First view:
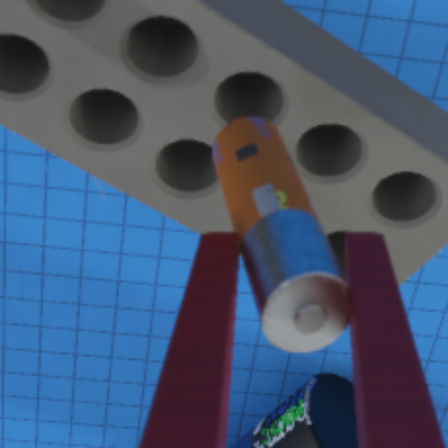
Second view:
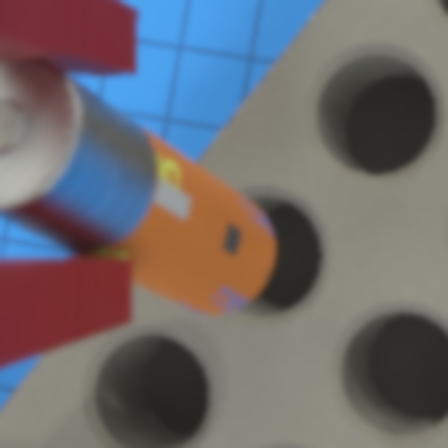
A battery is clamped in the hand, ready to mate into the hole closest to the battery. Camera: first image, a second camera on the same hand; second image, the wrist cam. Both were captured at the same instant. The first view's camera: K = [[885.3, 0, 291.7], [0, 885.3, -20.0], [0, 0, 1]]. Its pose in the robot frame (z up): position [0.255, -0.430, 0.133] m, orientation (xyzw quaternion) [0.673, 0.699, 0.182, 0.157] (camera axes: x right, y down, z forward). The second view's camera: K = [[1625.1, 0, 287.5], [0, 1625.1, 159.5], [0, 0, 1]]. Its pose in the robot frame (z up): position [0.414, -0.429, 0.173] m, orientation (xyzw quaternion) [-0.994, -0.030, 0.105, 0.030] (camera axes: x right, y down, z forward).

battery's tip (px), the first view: [247, 147]
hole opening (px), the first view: [248, 103]
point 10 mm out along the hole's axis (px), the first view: [247, 132]
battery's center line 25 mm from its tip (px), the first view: [273, 218]
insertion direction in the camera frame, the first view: [-0.03, -0.47, 0.88]
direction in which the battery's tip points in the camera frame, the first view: [-0.23, -0.32, 0.92]
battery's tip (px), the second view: [217, 254]
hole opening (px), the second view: [260, 255]
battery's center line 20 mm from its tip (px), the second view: [146, 212]
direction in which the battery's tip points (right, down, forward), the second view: [0.33, 0.27, 0.90]
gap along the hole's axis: 16.6 mm
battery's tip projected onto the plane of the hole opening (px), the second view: [250, 255]
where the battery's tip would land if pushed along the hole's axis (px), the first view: [248, 99]
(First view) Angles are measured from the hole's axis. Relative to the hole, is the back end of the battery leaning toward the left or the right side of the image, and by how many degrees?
Toward the right side, 11 degrees
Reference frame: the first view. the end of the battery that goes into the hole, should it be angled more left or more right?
right
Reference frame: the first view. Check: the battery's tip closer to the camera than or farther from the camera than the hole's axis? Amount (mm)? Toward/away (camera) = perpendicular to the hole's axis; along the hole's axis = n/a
1.3 mm closer
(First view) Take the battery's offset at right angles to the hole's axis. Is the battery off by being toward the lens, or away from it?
Toward the lens, 1.3 mm.
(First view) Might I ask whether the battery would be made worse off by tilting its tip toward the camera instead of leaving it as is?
No
